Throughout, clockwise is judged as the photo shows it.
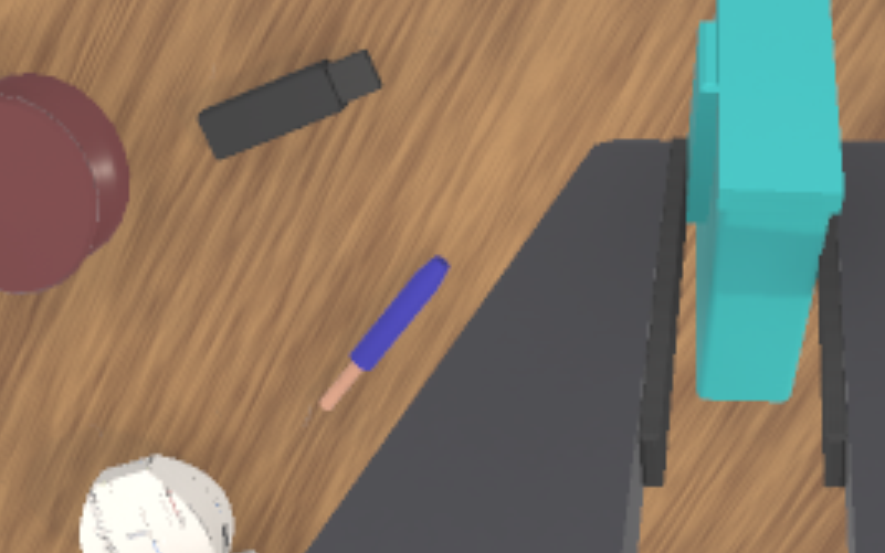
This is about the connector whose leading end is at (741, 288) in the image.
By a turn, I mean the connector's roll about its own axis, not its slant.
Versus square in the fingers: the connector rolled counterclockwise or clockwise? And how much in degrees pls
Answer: counterclockwise, 2°
